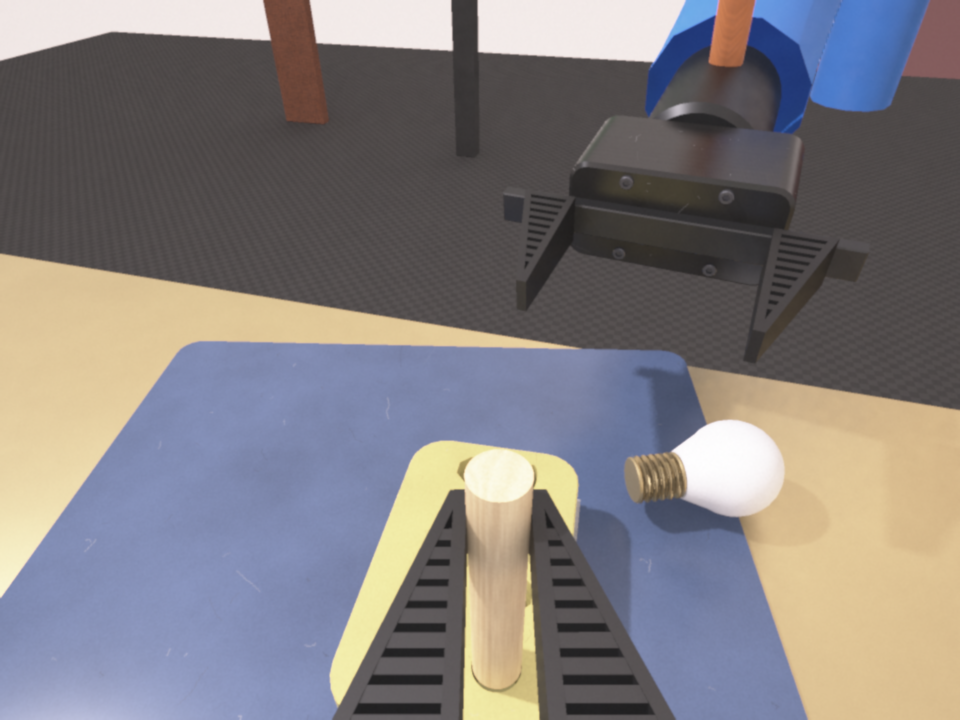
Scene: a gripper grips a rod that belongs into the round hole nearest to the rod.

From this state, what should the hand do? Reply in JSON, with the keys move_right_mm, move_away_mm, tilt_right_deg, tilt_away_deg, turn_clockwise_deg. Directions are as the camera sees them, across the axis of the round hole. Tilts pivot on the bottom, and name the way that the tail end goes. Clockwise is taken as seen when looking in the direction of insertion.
{"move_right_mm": -0.1, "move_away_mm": 0.0, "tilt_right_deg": 0, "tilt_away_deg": 0, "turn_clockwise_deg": 0}
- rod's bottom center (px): [496, 663]
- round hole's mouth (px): [496, 666]
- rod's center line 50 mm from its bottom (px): [498, 545]
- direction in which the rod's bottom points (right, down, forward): [0.01, 0.78, 0.62]
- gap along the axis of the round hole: 1.6 mm
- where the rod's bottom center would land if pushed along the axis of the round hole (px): [496, 666]
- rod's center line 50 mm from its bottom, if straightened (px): [498, 545]
